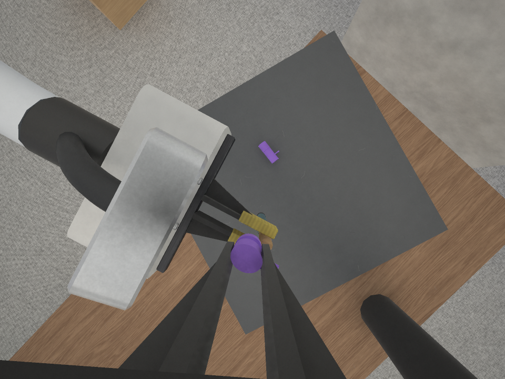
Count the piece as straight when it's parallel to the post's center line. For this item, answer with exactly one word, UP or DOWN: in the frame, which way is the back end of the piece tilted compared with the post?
UP
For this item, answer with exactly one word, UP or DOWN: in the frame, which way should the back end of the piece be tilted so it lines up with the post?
DOWN
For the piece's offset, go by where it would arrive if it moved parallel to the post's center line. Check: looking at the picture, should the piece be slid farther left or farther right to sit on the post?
Farther right
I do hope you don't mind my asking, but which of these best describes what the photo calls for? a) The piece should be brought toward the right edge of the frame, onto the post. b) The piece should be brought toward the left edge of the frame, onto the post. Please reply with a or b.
a
